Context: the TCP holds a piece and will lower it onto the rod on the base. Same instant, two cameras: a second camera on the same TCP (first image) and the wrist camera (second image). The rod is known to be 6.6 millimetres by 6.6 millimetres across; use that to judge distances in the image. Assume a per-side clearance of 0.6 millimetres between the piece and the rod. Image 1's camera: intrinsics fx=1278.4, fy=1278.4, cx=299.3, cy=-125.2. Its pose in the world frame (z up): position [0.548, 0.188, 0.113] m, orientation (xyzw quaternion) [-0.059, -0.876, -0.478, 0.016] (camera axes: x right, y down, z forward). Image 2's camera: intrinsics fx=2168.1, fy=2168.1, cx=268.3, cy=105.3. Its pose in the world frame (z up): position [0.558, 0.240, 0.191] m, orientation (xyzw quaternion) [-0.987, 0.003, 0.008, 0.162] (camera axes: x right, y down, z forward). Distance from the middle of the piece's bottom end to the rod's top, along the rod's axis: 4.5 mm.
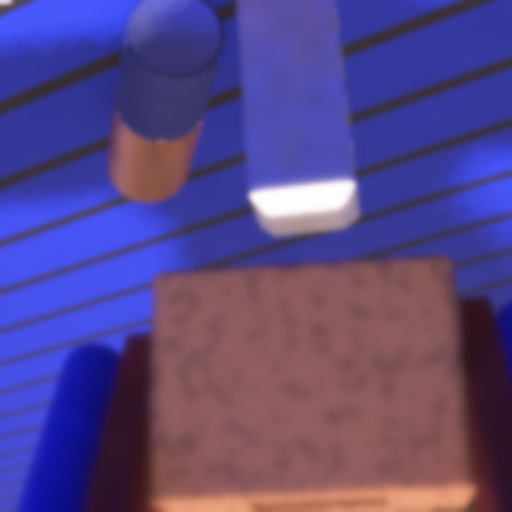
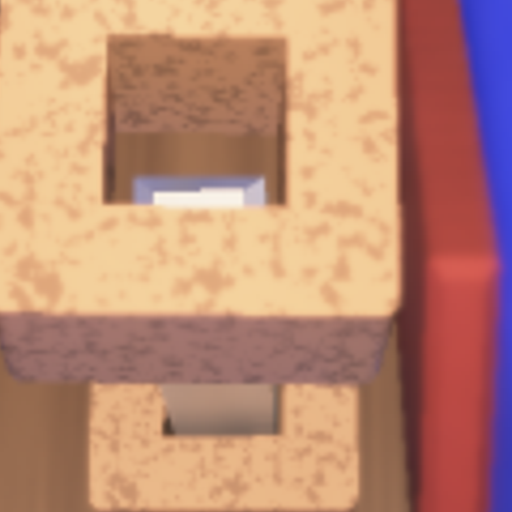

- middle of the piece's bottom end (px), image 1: (312, 293)
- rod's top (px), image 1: (307, 221)
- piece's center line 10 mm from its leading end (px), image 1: (319, 471)
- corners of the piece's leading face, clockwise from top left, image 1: (150, 270), (454, 252), (447, 312), (195, 326)
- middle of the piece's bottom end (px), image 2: (195, 209)
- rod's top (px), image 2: (197, 235)
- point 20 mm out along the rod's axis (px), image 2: (174, 105)
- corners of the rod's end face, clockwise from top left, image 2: (152, 191), (243, 190), (243, 279), (151, 280)
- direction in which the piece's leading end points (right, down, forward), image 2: [-0.03, 0.37, 0.93]
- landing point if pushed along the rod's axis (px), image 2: (200, 234)
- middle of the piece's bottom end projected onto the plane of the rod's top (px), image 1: (305, 221)
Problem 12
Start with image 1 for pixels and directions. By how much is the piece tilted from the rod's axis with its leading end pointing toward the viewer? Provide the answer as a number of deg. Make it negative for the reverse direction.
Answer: 3
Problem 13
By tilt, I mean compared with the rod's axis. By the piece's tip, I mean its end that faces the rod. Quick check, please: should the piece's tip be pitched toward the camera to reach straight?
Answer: No
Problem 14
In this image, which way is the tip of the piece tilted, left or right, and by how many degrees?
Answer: Right, 3 degrees
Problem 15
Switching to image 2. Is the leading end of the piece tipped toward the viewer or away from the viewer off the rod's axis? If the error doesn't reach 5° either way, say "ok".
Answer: ok
